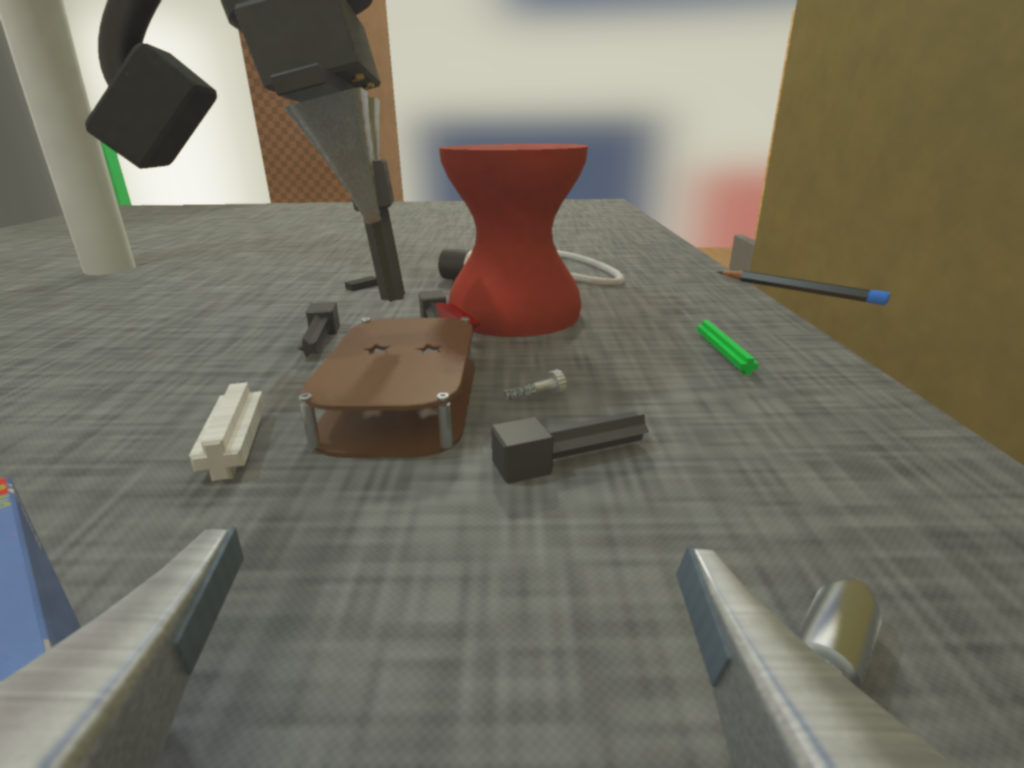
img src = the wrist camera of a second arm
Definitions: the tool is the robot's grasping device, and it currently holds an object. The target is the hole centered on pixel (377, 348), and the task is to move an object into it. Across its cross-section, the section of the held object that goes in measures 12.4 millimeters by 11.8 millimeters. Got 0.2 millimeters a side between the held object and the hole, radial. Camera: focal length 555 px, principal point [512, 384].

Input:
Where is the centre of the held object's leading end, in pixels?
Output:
[394, 299]
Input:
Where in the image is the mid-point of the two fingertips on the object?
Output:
[376, 219]
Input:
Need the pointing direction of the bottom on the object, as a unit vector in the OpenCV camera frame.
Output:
[0.11, 0.90, 0.42]
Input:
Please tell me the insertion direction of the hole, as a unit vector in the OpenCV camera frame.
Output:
[0.01, 0.91, 0.42]
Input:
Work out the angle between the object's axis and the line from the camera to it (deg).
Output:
75.6
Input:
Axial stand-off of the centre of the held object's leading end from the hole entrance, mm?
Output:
20.3 mm
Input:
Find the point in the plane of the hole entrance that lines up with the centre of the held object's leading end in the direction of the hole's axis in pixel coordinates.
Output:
[398, 338]
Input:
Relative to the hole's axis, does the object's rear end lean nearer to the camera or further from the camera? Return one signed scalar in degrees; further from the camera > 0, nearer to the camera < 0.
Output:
1.6
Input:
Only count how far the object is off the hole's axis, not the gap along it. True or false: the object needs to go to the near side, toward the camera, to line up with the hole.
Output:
True
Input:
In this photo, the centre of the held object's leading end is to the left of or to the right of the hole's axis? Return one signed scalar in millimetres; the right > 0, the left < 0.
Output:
10.8
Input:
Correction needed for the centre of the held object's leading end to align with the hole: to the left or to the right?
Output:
left
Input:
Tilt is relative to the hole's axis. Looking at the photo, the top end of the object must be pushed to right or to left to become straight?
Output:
right
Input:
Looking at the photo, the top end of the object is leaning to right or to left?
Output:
left
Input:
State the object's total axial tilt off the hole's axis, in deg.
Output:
5.8
